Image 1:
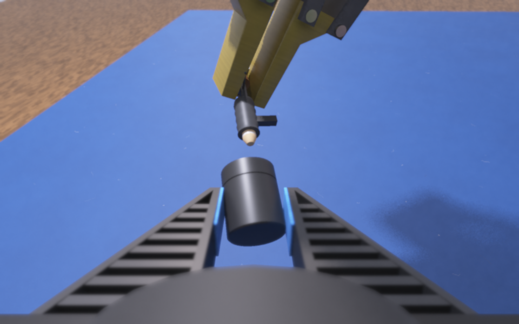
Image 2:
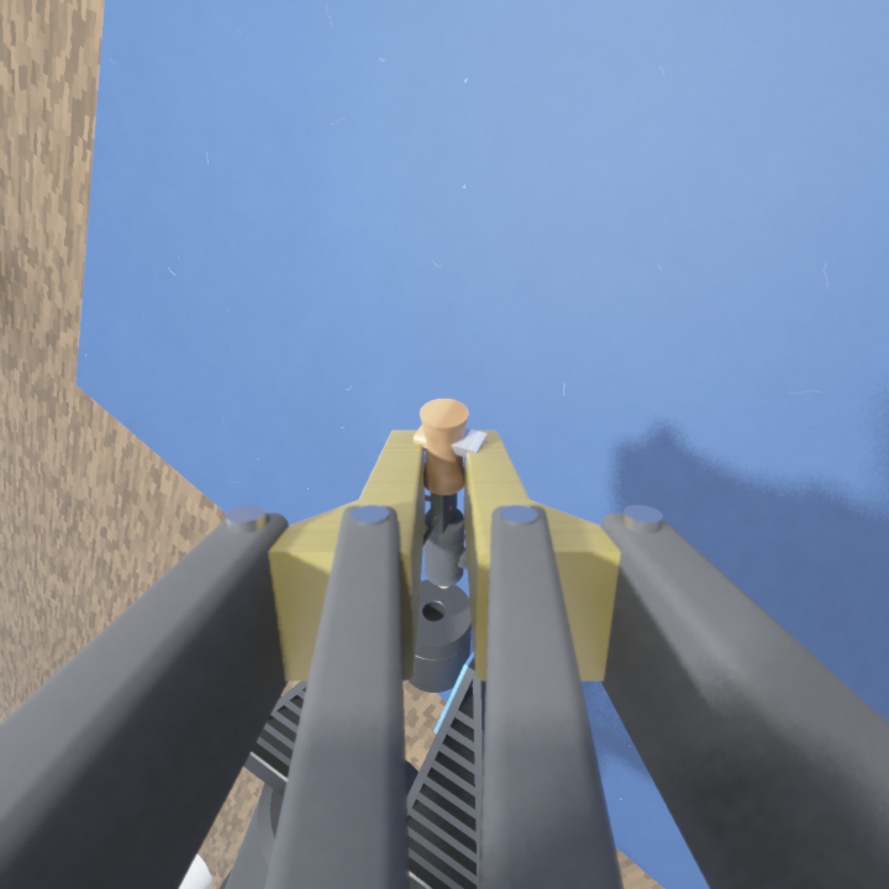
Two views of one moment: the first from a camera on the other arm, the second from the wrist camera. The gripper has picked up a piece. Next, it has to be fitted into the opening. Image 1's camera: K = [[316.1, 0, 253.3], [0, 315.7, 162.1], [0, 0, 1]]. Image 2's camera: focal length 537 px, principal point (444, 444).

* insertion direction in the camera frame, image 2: [0.00, 0.77, 0.64]
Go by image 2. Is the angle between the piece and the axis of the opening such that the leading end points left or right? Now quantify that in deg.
0°
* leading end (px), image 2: (444, 583)
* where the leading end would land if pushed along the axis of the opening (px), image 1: (255, 172)
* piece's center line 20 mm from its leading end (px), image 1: (244, 106)
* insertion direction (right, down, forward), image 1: [0.14, 0.82, -0.56]
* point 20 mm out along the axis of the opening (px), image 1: (241, 130)
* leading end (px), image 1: (250, 143)
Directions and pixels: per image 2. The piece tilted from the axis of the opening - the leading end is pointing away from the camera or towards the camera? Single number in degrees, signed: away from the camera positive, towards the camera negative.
0
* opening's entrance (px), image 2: (434, 610)
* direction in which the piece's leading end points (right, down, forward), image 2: [0.00, 0.77, 0.64]
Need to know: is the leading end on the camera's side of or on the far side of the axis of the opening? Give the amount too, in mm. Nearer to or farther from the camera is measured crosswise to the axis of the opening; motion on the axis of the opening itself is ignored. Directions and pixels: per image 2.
1.1 mm to the camera's side
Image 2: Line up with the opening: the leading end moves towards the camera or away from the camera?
away
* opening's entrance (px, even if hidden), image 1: (247, 172)
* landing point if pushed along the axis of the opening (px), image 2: (444, 614)
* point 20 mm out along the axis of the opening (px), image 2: (432, 561)
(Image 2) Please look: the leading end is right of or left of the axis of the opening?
right
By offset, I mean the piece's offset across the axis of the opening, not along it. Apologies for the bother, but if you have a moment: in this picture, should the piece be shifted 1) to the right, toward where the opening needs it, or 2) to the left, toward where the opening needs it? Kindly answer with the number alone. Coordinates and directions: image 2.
2
